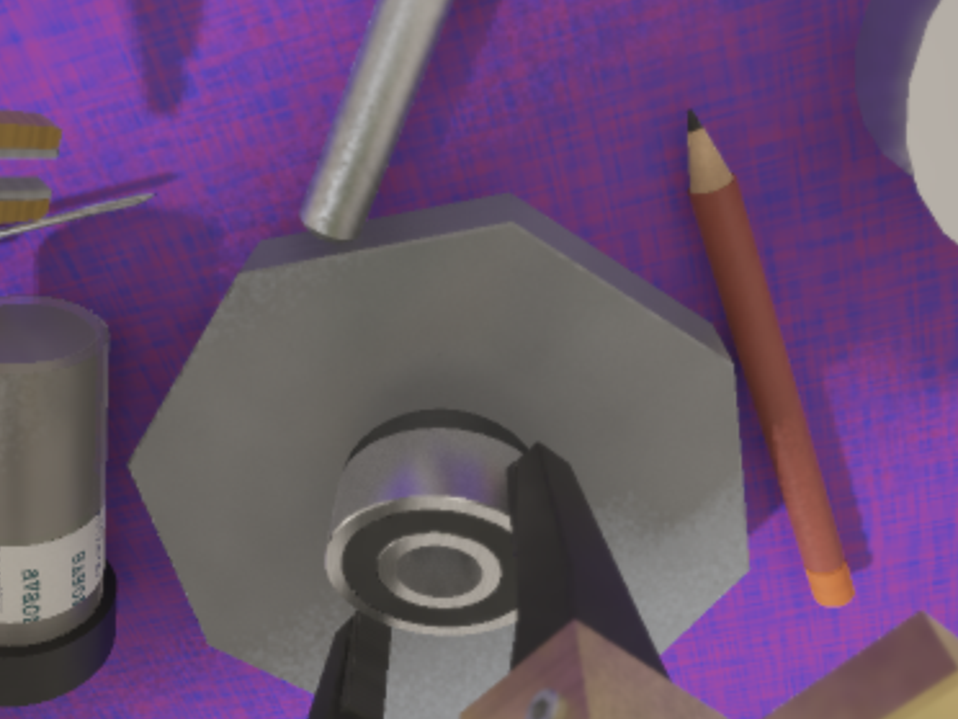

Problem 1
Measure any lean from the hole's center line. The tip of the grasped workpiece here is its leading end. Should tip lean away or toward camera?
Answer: away
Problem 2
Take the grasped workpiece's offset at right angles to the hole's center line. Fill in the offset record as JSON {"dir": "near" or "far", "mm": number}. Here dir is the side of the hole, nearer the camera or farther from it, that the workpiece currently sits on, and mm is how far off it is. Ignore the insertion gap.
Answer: {"dir": "near", "mm": 4.1}
